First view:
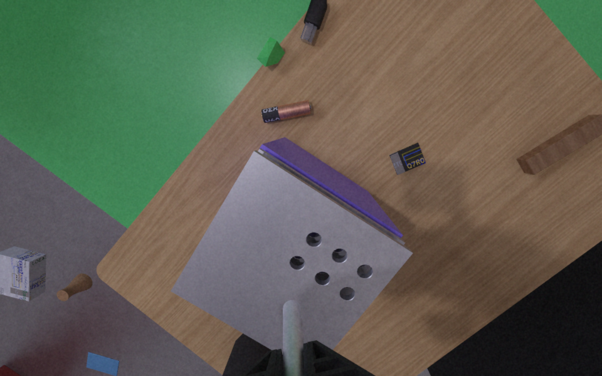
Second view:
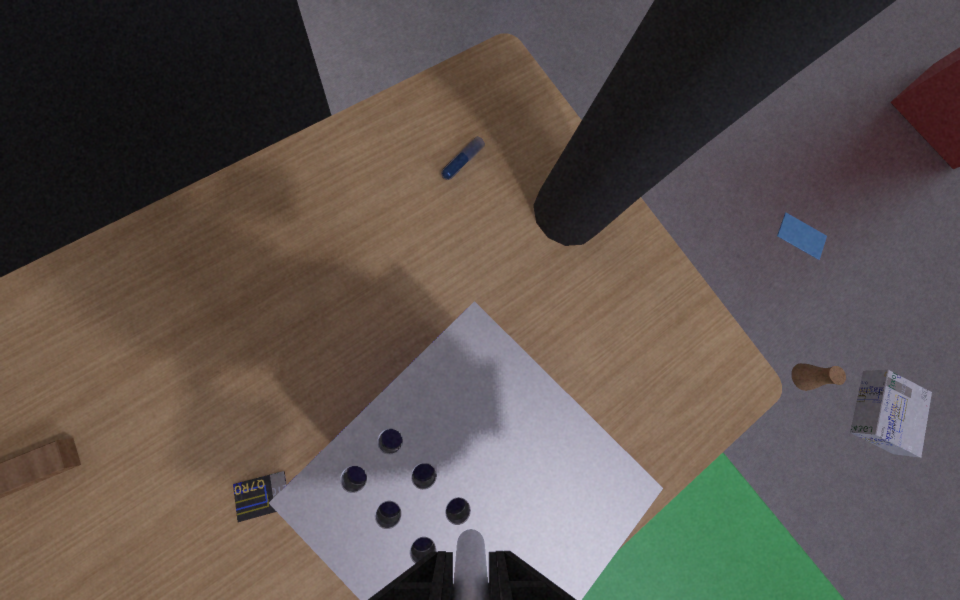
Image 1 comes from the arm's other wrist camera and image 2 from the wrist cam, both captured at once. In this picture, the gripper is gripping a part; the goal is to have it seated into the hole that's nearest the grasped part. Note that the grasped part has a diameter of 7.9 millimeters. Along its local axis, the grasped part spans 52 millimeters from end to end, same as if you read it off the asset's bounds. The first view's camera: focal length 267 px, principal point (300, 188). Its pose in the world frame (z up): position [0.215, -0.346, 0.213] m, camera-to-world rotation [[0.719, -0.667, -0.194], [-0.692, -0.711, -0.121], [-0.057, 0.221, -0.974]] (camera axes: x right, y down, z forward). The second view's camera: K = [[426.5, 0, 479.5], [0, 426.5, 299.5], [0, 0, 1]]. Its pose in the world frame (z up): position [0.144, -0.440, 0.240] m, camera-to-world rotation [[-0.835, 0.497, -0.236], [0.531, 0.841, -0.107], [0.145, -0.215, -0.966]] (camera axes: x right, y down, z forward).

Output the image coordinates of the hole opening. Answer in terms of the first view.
(297, 263)

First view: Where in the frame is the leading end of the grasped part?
(291, 307)

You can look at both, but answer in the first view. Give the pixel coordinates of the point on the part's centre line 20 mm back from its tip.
(293, 339)

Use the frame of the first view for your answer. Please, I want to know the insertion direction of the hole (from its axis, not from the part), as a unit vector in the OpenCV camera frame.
[0.06, -0.22, 0.97]

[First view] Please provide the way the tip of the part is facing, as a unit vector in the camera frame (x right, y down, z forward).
[-0.06, -0.19, 0.98]

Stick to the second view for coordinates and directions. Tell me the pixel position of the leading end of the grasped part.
(470, 543)

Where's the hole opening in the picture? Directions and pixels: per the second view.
(458, 511)

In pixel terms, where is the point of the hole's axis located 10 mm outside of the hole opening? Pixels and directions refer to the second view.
(460, 518)

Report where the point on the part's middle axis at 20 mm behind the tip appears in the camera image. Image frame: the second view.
(470, 572)

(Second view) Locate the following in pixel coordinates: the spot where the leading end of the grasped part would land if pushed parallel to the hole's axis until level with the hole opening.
(457, 508)

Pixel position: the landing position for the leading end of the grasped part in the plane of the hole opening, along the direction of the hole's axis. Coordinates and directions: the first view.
(297, 264)

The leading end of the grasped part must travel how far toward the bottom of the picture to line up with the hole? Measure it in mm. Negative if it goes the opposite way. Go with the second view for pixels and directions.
1

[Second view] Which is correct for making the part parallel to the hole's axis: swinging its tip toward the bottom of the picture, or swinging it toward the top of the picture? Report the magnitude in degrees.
1° down

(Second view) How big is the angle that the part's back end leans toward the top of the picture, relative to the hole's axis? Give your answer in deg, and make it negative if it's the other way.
-1

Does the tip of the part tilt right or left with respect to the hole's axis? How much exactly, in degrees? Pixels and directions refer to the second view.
7° right

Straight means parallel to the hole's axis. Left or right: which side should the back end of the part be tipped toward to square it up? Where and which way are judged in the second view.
Right

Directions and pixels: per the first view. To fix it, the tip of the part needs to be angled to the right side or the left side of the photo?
It needs to be angled to the right side.

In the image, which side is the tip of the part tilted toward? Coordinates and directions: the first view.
Left
